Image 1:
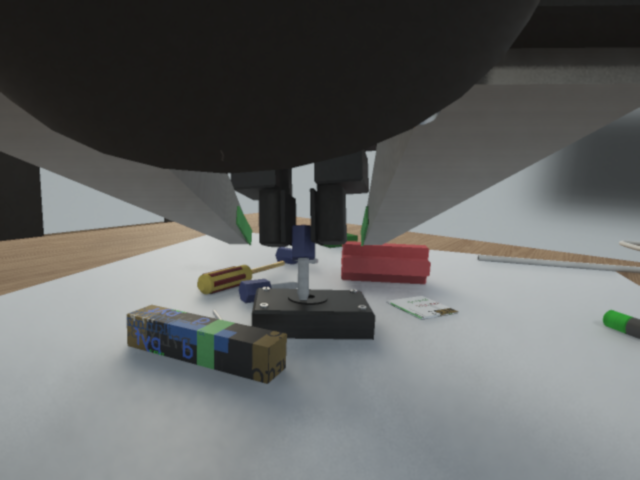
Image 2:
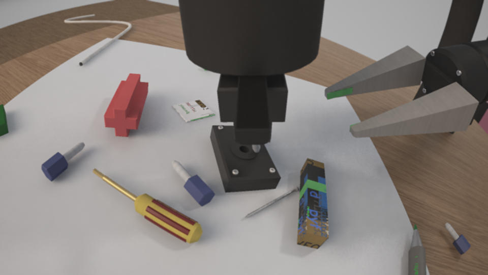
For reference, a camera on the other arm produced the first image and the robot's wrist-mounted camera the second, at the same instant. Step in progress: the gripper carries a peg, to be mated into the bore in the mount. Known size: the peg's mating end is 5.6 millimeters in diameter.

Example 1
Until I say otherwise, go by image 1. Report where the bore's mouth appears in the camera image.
(307, 296)
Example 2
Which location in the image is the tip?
(303, 300)
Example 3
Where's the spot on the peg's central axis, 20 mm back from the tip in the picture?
(303, 259)
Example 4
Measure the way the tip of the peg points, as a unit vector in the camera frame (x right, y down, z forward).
[0.00, 0.98, -0.20]
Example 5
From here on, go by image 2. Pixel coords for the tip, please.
(256, 150)
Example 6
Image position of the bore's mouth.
(244, 149)
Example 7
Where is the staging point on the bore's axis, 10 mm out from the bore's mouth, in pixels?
(247, 138)
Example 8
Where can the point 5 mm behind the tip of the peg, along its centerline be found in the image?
(256, 146)
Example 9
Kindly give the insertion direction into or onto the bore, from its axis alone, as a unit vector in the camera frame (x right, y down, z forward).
[-0.24, 0.77, 0.59]
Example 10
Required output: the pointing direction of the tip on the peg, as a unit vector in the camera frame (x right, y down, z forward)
[0.12, 0.71, 0.69]
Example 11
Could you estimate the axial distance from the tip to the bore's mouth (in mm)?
0.8
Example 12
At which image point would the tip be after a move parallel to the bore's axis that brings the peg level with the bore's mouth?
(256, 151)
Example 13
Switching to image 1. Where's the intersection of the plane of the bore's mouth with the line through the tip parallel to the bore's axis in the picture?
(303, 301)
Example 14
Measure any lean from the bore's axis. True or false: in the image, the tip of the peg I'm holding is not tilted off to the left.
True
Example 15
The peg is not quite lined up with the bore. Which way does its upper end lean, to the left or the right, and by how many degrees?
To the left, 2°
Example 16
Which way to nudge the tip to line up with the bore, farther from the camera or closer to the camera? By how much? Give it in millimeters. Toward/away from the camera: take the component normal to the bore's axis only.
8.9 mm farther
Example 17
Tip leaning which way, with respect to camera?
Toward the camera.
